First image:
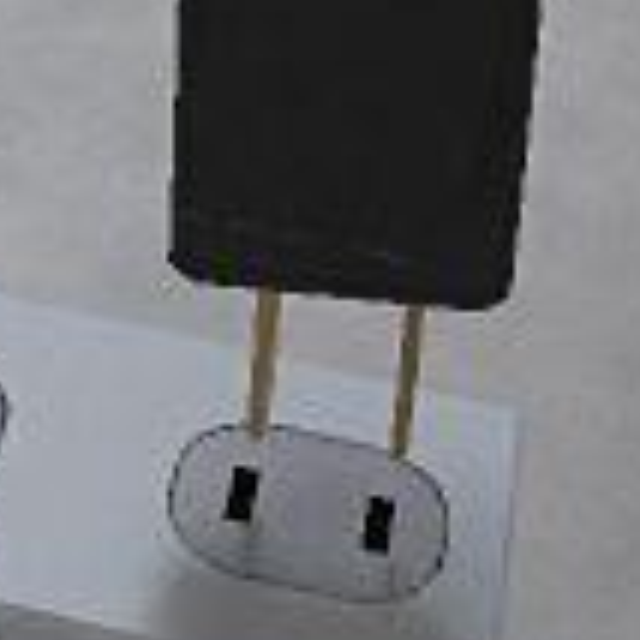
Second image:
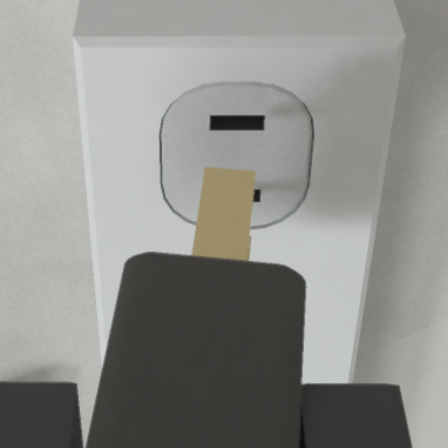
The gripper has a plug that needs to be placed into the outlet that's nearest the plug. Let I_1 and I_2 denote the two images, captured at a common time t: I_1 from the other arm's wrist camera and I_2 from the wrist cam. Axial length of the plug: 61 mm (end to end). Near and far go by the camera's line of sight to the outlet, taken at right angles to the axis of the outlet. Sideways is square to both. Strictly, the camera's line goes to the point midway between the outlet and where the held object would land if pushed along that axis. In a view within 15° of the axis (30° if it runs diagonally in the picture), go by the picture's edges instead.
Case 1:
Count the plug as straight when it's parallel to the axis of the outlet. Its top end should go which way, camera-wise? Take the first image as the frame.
Toward the camera.
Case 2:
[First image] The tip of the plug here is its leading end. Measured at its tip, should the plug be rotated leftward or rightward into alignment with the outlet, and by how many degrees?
Leftward, 8.4°
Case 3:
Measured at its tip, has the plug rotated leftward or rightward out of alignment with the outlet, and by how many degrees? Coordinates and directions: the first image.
Rightward, 8.4°
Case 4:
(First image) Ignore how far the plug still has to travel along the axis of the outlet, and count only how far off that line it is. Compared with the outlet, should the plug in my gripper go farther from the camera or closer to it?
It should go closer to the camera.
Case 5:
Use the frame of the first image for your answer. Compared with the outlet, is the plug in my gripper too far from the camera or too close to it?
It's too far from the camera.
